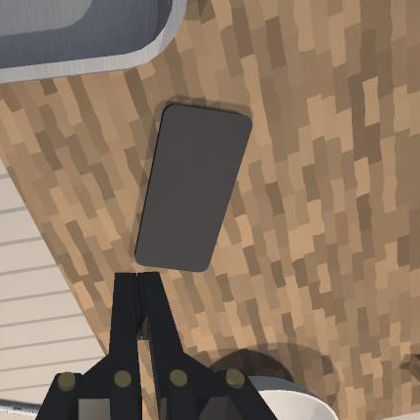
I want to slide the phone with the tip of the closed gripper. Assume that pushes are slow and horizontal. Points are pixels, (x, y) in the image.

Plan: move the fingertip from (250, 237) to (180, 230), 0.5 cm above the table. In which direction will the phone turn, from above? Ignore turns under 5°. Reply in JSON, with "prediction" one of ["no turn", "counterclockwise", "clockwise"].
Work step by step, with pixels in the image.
In the image, it goes mostly left.
The center of mass is at (187, 196).
The push's line passes below the center of mass.
Pushing left, below the center of mass, turns it clockwise.
Answer: {"prediction": "clockwise"}
